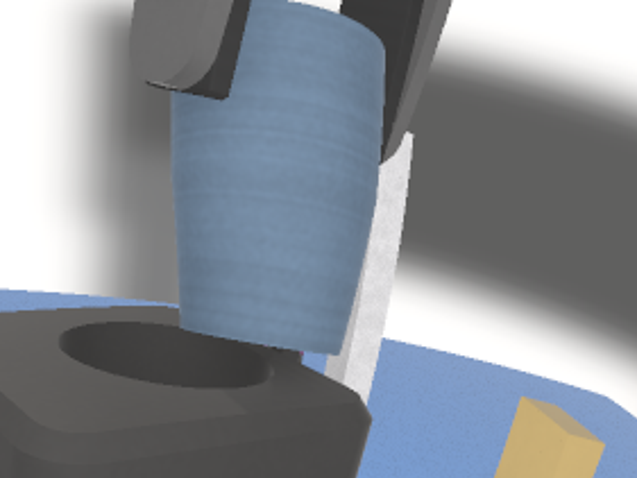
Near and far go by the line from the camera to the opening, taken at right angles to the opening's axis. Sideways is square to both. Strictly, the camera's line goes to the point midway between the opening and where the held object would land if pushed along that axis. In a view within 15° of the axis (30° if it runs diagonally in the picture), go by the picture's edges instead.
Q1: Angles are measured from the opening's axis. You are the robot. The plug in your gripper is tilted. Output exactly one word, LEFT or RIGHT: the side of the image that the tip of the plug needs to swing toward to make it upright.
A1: LEFT
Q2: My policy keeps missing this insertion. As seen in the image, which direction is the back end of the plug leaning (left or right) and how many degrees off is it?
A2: Left, 2 degrees
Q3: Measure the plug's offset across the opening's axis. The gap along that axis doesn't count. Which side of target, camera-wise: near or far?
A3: Far.
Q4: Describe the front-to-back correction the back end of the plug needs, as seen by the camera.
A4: Leaning toward the camera
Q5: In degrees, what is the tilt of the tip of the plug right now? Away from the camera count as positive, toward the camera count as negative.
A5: -10°
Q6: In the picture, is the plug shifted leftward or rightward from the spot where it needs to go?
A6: It's shifted rightward.
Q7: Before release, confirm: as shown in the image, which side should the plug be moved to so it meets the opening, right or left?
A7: Left
